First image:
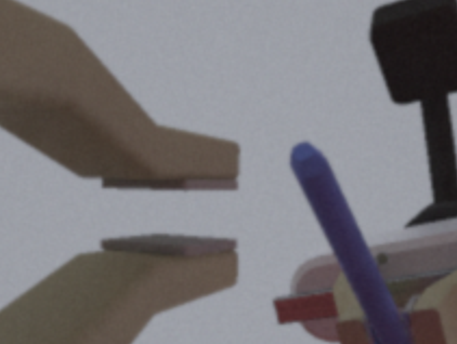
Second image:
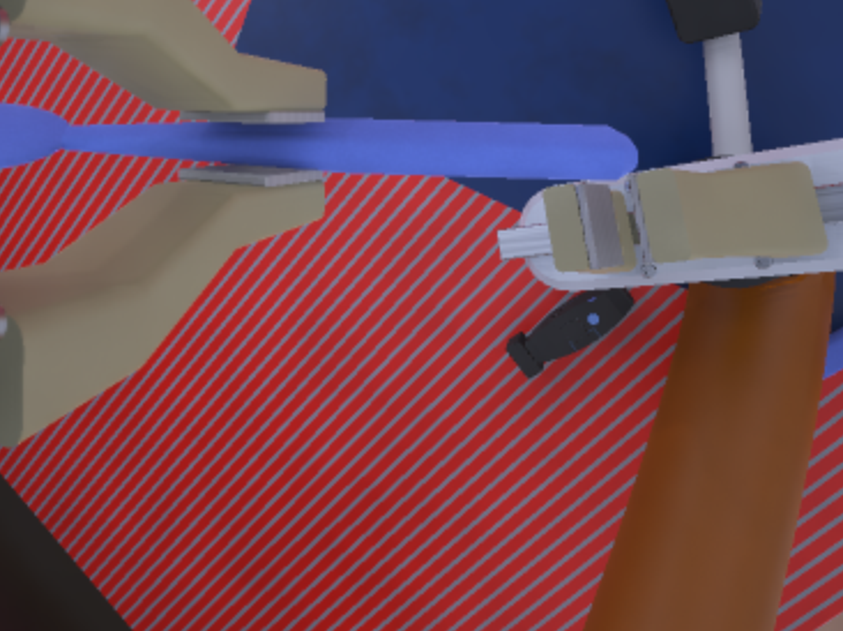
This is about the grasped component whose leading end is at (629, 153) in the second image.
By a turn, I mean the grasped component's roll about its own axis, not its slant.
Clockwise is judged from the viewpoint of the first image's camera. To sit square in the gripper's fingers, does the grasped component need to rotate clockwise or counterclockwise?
clockwise
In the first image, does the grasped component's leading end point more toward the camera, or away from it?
toward
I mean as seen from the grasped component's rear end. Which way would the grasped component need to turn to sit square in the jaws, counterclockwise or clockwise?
counterclockwise
